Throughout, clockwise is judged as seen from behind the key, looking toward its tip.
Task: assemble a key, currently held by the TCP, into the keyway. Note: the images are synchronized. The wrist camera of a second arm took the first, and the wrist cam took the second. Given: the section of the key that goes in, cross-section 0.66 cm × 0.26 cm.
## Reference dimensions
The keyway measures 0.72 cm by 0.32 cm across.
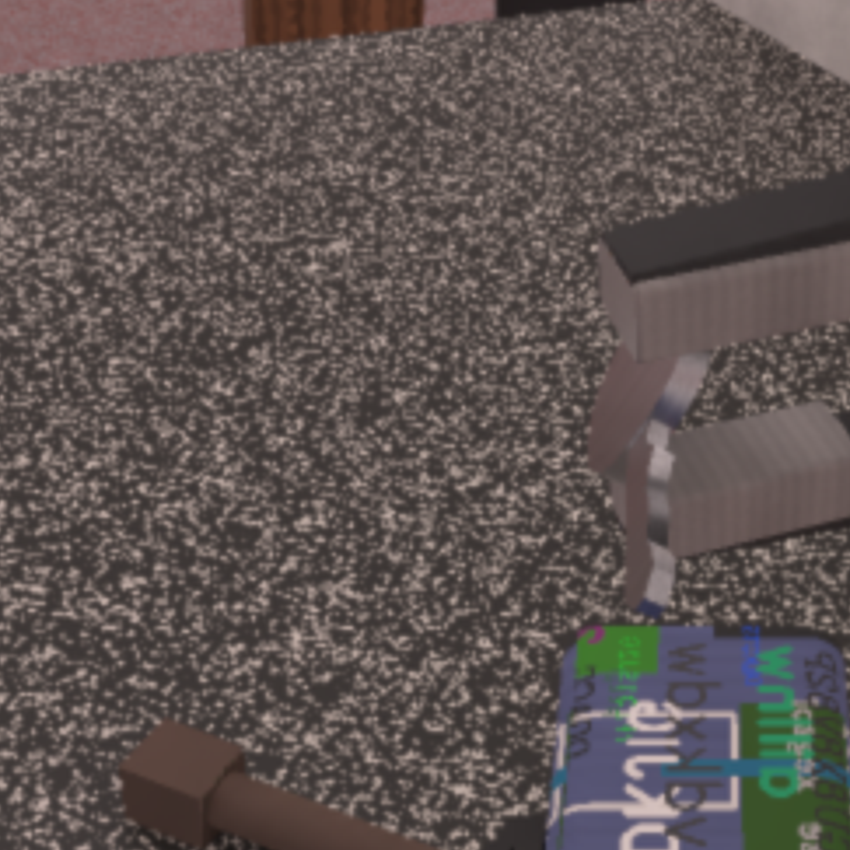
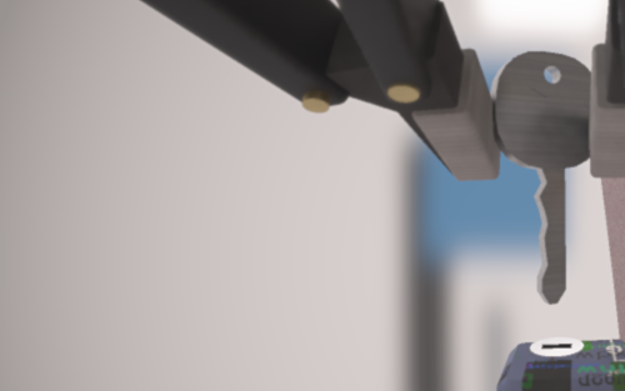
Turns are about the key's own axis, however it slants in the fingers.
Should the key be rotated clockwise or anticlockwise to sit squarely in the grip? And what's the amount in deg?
Clockwise, 31°
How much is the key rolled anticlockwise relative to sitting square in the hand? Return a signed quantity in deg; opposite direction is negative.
+31
